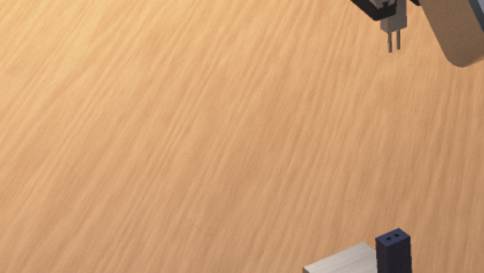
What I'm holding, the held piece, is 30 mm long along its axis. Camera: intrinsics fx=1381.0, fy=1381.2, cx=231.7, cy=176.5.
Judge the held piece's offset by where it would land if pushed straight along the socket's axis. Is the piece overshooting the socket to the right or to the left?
right
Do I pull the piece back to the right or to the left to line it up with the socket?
left
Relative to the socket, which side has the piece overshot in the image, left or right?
Right
